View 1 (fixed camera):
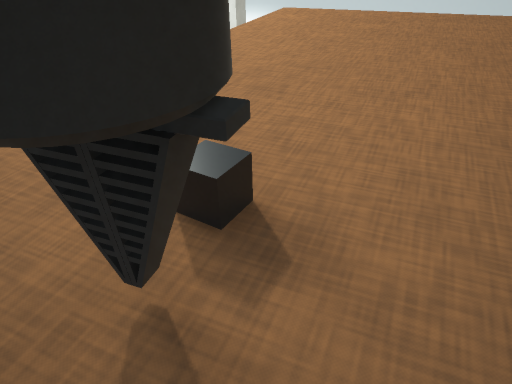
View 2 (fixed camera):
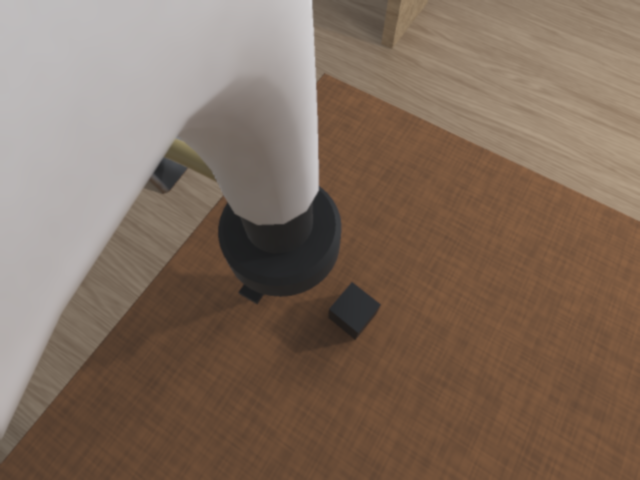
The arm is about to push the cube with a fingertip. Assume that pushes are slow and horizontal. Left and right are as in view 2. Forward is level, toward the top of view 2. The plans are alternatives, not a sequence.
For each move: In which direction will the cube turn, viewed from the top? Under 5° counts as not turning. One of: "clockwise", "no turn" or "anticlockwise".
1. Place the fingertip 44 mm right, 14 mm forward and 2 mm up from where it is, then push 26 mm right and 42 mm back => clockwise
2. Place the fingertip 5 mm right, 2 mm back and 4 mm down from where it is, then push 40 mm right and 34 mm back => anticlockwise
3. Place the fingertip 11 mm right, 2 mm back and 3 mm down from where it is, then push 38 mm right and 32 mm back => anticlockwise
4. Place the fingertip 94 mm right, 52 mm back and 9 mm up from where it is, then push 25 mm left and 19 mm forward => anticlockwise
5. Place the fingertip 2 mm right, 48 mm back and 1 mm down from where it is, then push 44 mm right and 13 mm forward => clockwise
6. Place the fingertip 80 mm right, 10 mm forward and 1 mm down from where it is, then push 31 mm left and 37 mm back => anticlockwise
